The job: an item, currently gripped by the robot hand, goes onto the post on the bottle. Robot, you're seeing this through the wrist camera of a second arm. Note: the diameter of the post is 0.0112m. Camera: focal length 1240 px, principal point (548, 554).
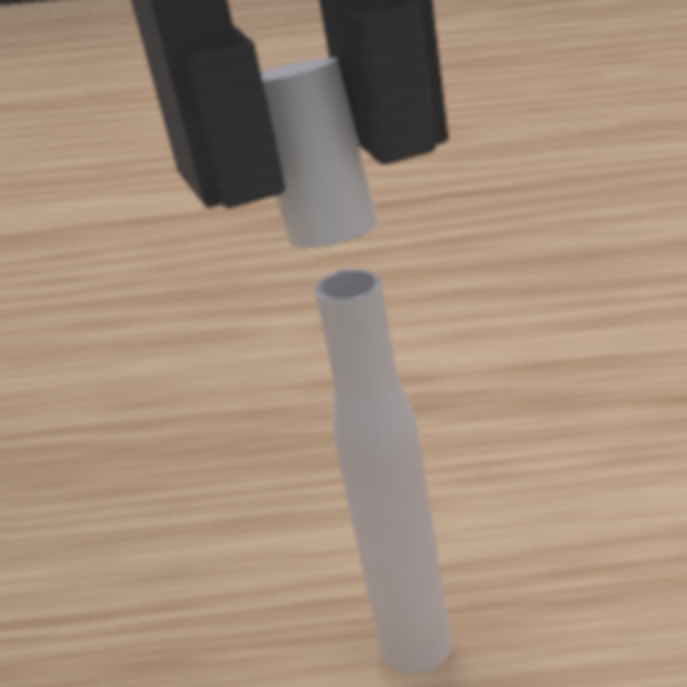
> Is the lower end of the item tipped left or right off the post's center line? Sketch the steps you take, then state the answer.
Lower end at (334, 233)
20 mm back along its center line: (299, 109)
If it were straight, that would be at (311, 115)
The difference has a component of 10.8 px left
At about 6.45 px/mm, that's 10.8 / 6.45 = 1.7 mm
Its top leans asin(1.7 / 20) = 5° that way, so its lower end points right
Answer: right

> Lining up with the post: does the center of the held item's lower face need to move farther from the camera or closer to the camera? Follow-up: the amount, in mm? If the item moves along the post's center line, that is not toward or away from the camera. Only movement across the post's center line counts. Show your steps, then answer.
Lower end at (334, 233), post at (347, 284)
Gap along the axis ≈ 8.1 mm
Pushed straight on, it lands at (342, 277)
Its miss has a component of 8.2 px farther from the camera
Scale that way ≈ 2.87 px/mm
Offset = 8.2 / 2.87 = 2.9 mm
Answer: closer, 2.9 mm

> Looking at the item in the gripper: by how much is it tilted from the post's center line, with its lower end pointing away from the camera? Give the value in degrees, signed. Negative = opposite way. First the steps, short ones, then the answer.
If it were straight, the item would be seen about 64° from end-on
It's seen about 77° from end-on
Its top leans 77 - 64 = 13° farther from the camera, so its lower end points closer to the camera
Answer: -13

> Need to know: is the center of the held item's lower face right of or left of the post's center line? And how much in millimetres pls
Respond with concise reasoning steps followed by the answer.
Lower end at (334, 233), post at (347, 284)
Gap along the axis ≈ 8.1 mm
Pushed straight on, it lands at (342, 277)
Its miss has a component of 3.8 px left
Scale that way ≈ 5.96 px/mm
Offset = 3.8 / 5.96 = 0.6 mm
Answer: left, 0.6 mm
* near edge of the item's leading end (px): (335, 244)
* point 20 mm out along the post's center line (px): (326, 171)
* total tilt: 14°
